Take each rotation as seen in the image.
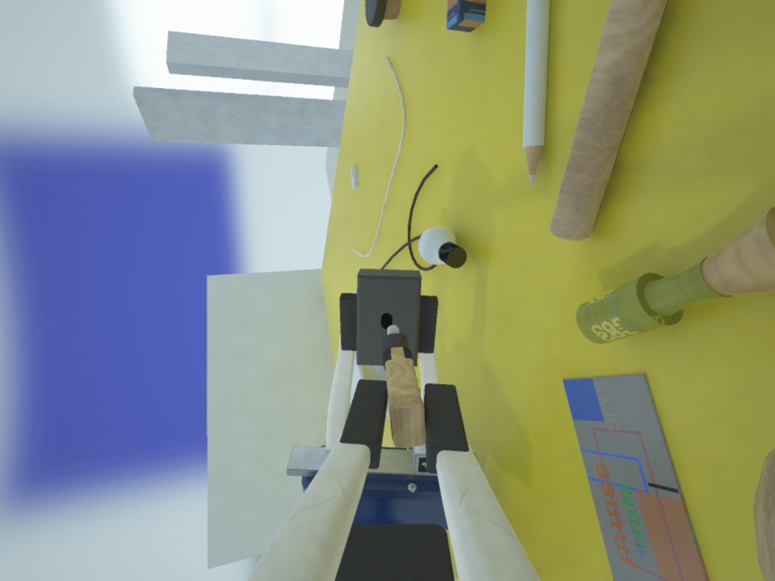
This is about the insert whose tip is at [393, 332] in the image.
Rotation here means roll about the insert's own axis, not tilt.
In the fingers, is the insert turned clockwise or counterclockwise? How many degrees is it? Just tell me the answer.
Counterclockwise, 7 degrees
